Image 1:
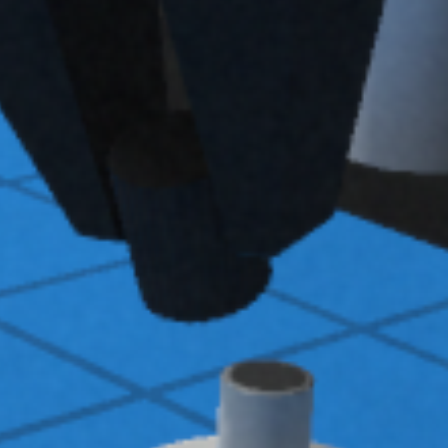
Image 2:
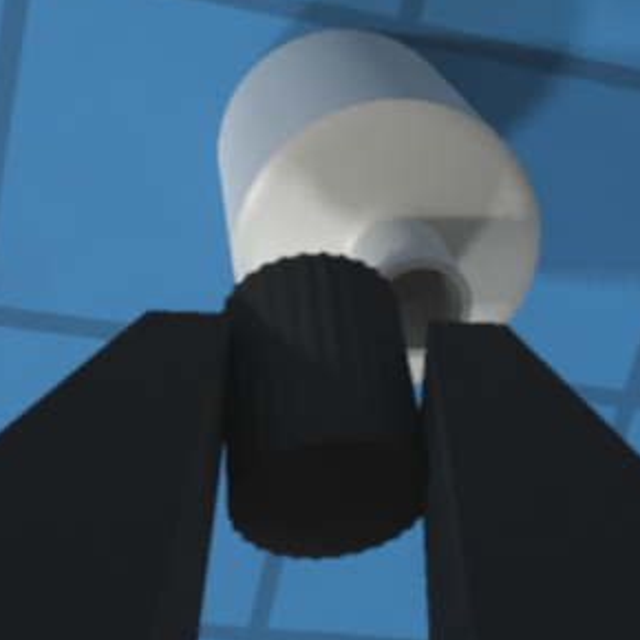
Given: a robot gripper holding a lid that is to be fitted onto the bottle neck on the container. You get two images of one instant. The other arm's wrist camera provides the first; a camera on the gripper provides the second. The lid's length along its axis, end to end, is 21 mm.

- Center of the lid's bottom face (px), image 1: (206,281)
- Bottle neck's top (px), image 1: (267,376)
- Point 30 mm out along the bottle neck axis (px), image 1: (281,150)
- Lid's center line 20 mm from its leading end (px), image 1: (177,155)
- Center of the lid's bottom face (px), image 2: (309,315)
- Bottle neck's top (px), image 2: (419,309)
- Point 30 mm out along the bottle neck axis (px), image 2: (495,466)
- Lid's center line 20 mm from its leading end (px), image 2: (330,490)
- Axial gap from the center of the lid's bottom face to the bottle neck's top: 8.5 mm
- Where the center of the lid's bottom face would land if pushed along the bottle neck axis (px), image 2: (300,280)
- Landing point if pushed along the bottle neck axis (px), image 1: (203,342)

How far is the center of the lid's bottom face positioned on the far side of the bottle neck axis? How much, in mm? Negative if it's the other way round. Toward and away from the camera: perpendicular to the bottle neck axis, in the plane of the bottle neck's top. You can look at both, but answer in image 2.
-8.4

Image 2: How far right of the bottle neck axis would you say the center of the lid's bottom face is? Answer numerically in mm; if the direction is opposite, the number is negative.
-10.8

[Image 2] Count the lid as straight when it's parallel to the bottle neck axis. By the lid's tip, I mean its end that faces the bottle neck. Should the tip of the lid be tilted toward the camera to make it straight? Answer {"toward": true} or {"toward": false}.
{"toward": false}

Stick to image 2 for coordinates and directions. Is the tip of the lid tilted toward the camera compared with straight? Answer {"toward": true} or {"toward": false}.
{"toward": true}

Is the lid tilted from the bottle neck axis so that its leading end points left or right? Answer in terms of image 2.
Right

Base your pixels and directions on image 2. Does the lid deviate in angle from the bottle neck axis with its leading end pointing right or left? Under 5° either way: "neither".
Right
